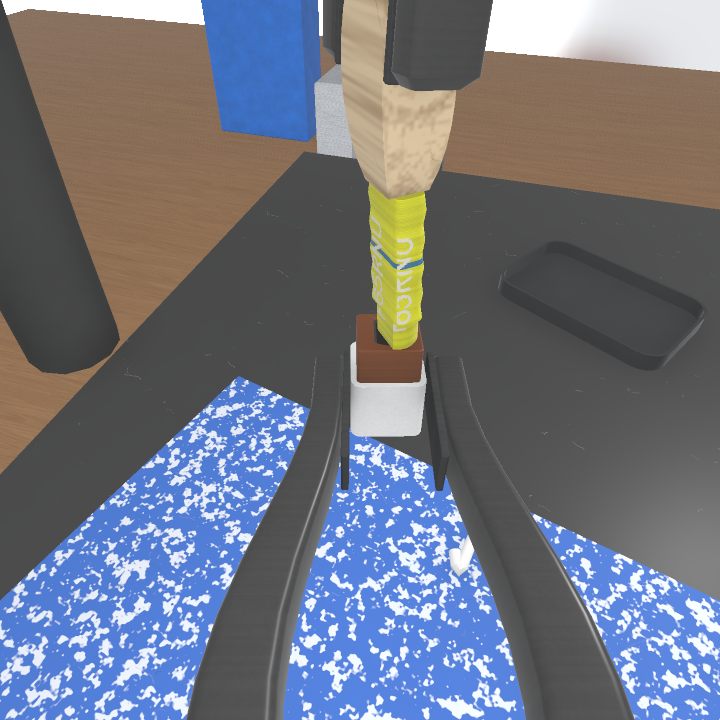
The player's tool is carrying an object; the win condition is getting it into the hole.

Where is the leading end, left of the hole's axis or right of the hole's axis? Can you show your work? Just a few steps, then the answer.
Leading end at x=396, y=336, hole at x=388, y=331
Gap along the axis ≈ 1.8 mm
Pushed straight in, it lands at x=395, y=342
Its miss has a component of 7.6 px right
Scale that way ≈ 4.07 px/mm
Offset = 7.6 / 4.07 = 1.9 mm
Answer: right
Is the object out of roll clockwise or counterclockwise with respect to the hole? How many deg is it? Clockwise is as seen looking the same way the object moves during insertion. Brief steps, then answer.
Across its leading end, its midline runs from x=381, y=341 to x=410, y=331
Matched to the hole, that would run from x=380, y=337 to x=411, y=335
So it's rolled about 23° counterclockwise
Answer: counterclockwise, 23°
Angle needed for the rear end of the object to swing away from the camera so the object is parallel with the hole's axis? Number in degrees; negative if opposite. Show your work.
If it were straight, the object would be seen about 54° from end-on
It's seen about 50° from end-on
Its rear end leans 54 - 50 = 4° closer to the camera, so its leading end points farther from the camera
Answer: 4
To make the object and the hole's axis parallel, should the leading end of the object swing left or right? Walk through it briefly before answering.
Leading end at x=396, y=336
50 mm back along its center line: x=396, y=121
If it were straight, that would be at x=410, y=116
The difference has a component of 13.3 px left
At about 5.52 px/mm, that's 13.3 / 5.52 = 2.4 mm
Its rear end leans asin(2.4 / 50) = 3° that way, so its leading end points right
Answer: left
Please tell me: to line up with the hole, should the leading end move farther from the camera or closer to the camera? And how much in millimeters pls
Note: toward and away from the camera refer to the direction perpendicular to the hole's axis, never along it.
farther, 4.5 mm
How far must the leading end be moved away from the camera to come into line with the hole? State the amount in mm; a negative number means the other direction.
4.5
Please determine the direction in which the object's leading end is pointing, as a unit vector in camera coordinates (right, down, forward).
[0.04, 0.74, 0.67]
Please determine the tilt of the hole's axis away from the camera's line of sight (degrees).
55°
